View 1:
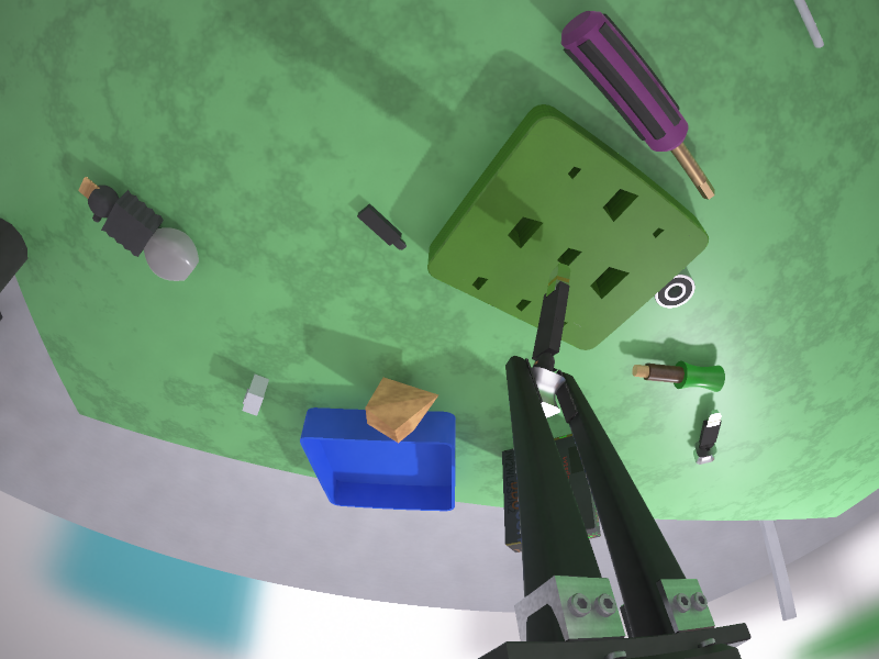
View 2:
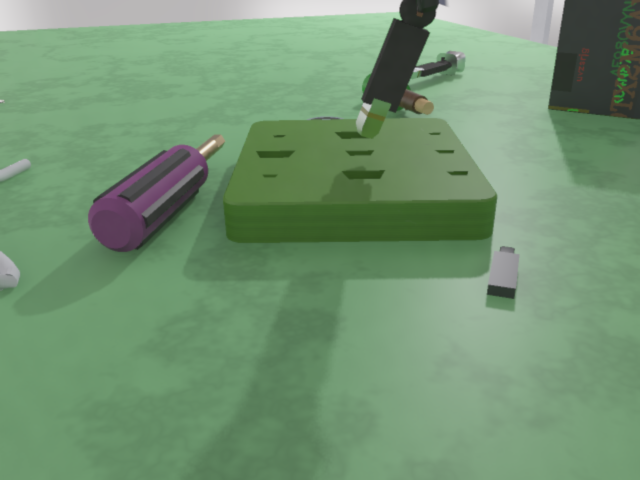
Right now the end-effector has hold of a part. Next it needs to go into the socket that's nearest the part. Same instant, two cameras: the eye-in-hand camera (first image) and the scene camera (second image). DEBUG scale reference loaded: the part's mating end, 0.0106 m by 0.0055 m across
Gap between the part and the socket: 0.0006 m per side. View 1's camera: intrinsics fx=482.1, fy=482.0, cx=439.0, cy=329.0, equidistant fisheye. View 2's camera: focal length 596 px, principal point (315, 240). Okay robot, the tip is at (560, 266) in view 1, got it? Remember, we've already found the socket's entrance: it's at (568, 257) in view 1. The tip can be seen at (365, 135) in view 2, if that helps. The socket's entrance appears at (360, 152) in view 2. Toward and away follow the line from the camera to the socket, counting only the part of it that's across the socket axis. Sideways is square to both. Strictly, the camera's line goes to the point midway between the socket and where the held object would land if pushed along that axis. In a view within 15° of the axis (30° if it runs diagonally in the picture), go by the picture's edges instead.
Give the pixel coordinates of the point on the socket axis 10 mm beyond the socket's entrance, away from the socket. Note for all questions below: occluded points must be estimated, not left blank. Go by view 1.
(571, 270)

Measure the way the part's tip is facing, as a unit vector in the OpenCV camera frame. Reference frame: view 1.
[0.26, -0.85, 0.46]

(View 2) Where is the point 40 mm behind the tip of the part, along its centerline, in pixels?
(405, 39)

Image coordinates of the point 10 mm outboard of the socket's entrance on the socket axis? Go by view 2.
(360, 129)

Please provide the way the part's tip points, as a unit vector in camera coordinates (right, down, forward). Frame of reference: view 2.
[-0.33, 0.82, 0.47]

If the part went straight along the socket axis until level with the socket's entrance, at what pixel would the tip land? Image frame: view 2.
(365, 156)

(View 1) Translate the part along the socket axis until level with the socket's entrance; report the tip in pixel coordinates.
(557, 255)

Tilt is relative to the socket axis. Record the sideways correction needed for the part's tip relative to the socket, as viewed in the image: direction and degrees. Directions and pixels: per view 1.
Left, 18°

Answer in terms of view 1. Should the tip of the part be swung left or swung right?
It should be swung left.

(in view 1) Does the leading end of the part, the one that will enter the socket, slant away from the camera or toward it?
toward

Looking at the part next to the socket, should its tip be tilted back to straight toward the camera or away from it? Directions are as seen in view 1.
Its tip should be tilted back away from the camera.

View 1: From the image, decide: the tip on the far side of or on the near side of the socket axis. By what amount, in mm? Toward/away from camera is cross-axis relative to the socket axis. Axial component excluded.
near side, 2.7 mm

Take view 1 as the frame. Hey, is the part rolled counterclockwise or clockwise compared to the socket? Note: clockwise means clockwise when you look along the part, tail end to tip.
counterclockwise

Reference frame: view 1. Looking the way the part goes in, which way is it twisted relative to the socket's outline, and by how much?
Counterclockwise, 8°
